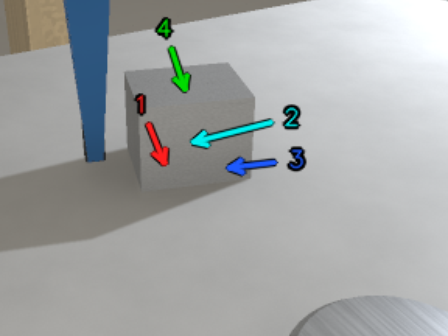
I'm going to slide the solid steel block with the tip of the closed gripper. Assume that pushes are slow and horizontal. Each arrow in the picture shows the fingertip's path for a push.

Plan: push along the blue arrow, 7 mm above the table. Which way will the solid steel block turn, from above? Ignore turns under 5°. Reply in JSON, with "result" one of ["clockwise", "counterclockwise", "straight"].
{"result": "clockwise"}
